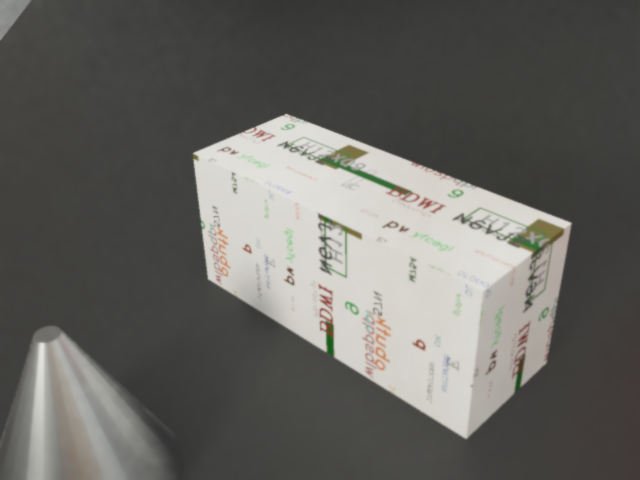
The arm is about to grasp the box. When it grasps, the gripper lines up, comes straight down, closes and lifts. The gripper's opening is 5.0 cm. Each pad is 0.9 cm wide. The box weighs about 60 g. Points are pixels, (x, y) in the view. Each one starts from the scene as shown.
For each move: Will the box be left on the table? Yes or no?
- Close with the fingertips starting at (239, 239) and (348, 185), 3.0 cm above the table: No
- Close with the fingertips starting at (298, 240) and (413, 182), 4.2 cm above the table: No
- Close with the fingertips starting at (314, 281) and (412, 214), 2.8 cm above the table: No
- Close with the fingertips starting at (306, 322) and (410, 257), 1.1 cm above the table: No
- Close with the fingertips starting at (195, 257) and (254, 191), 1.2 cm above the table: Yes
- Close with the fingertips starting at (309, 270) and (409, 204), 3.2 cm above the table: No
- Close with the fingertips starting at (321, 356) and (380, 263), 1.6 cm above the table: Yes
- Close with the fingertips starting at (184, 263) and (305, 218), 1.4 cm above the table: Yes
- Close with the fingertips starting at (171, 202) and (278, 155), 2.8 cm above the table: Yes
